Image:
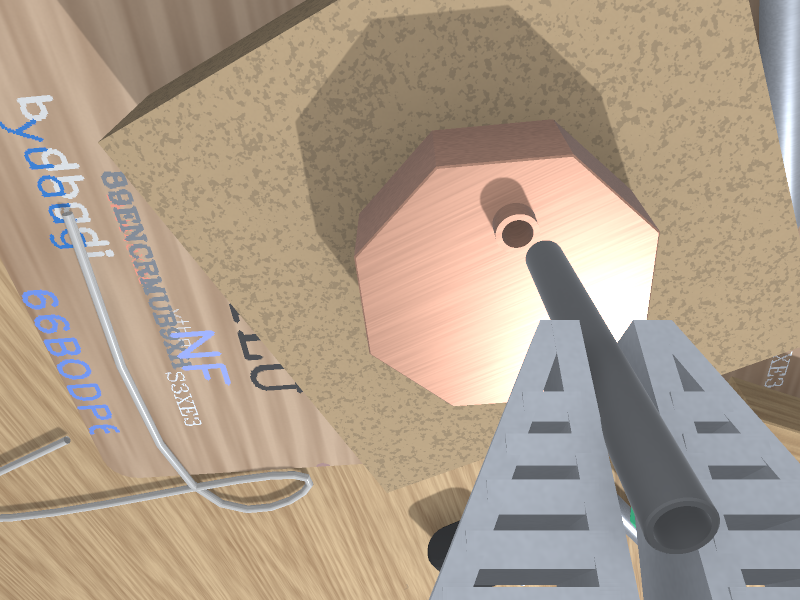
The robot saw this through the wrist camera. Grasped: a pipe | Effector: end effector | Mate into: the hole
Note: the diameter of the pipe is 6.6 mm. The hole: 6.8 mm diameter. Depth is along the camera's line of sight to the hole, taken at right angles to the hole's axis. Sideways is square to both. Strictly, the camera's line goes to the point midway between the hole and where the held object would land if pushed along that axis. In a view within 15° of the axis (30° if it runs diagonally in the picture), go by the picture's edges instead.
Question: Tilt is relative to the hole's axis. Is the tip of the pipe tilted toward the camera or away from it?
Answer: away
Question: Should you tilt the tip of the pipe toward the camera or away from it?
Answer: toward
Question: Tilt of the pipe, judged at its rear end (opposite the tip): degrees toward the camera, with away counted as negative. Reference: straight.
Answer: 8°
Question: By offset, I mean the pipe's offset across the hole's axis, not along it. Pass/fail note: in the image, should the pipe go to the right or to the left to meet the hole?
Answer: To the left
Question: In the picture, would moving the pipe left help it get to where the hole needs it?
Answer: Yes
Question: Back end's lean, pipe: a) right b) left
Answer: a
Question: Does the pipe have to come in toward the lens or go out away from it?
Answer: out
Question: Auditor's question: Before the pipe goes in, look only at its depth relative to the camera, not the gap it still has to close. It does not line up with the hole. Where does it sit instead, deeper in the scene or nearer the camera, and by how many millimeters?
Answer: Nearer the camera, 8.4 mm
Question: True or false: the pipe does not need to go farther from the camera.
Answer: False
